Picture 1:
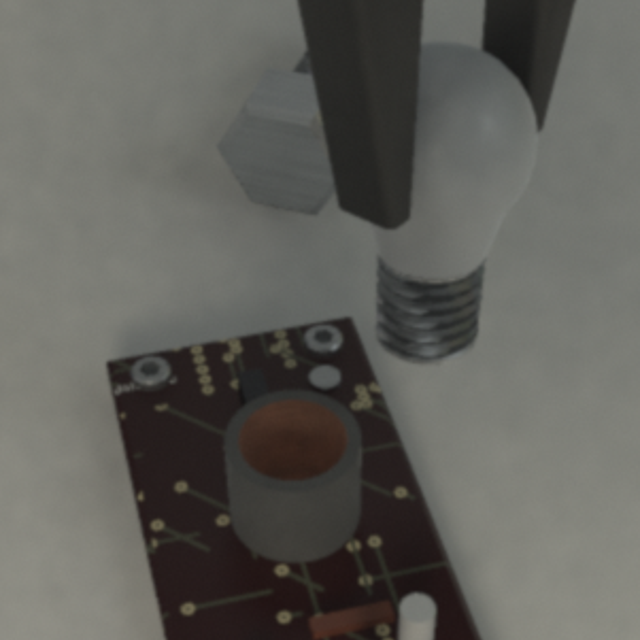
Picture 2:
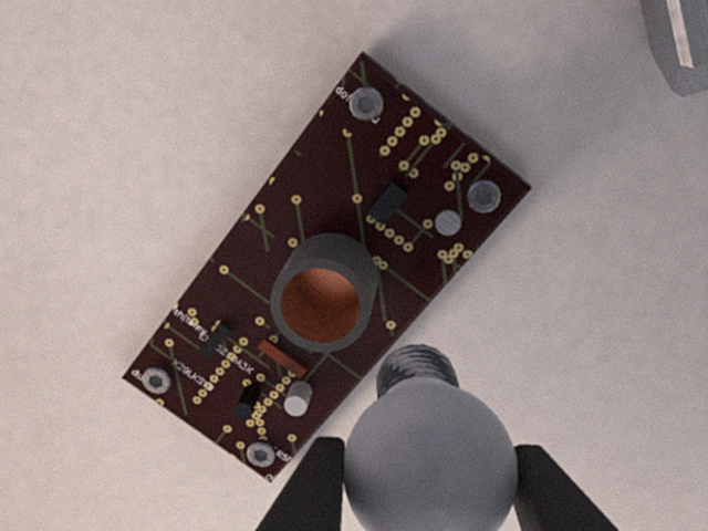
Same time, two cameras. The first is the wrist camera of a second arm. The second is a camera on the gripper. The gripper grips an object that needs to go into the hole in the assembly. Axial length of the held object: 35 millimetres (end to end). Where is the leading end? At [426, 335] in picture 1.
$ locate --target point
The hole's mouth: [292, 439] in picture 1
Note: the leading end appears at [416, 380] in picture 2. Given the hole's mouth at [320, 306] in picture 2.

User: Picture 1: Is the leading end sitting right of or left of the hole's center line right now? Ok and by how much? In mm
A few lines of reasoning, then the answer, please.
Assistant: Leading end at [426, 335], hole at [292, 439]
Gap along the axis ≈ 9.0 mm
Pushed straight in, it lands at [422, 390]
Its miss has a component of 128.7 px right
Scale that way ≈ 8.54 px/mm
Offset = 128.7 / 8.54 = 15.1 mm
So: 15.1 mm right
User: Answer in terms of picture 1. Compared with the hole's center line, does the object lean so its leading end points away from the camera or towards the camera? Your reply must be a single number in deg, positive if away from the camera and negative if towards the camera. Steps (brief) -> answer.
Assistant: Leading end at [426, 335]
30 mm back along its center line: [441, 96]
If it were straight, that would be at [440, 115]
The difference has a component of 20.7 px away from the camera
At about 5.83 px/mm, that's 20.7 / 5.83 = 3.6 mm
Its rear end leans asin(3.6 / 30) = 7° that way, so its leading end points towards the camera
So: -7
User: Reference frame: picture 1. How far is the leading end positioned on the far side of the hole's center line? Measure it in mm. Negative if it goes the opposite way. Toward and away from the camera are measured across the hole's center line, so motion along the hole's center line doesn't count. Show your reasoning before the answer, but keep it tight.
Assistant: Picture 1: leading end at [426, 335], hole at [292, 439]
Picture 2: leading end at [416, 380], hole at [320, 306]
Let g be the gap along the axis, d the offset away from picture 1's camera, and s the offset to the right in picture 1
s ≈ 15.1 mm
In picture 1 it looks 11.4 mm out along the axis: 0.67 g + 0.74 d - 0.05 s = 11.4
In picture 2 it looks 4.8 mm out along the axis: 0.41 g - 0.77 d + 0.49 s = 4.8
Solving: g = 9.1 mm, d = 8.2 mm
So: 8.2
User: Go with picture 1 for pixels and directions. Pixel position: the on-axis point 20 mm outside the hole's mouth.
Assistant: [288, 312]
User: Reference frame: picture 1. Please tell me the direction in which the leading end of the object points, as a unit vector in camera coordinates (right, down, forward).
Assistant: [0.01, 0.77, 0.64]
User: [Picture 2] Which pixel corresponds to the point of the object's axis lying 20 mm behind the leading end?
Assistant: [426, 448]
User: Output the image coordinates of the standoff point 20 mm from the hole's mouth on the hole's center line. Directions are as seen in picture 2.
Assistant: [296, 364]
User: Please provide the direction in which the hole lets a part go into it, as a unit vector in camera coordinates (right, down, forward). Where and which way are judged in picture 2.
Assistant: [0.12, -0.34, 0.93]
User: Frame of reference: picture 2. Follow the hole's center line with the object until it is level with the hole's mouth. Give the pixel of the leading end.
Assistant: [418, 353]
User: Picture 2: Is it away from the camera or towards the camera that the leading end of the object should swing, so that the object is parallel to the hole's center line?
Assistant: towards
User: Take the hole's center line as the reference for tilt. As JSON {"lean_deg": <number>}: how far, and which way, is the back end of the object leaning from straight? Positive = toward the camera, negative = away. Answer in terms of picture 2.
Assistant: {"lean_deg": 5}
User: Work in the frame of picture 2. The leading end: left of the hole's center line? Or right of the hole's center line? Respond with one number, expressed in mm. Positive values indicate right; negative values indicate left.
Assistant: 16.7
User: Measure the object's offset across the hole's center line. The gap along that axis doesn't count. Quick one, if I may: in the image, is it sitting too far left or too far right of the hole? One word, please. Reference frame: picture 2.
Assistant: right
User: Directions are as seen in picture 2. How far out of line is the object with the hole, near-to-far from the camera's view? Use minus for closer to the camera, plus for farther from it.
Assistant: +3.9 mm
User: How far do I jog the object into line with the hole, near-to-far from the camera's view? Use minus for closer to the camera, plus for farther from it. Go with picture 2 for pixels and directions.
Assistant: -3.9 mm
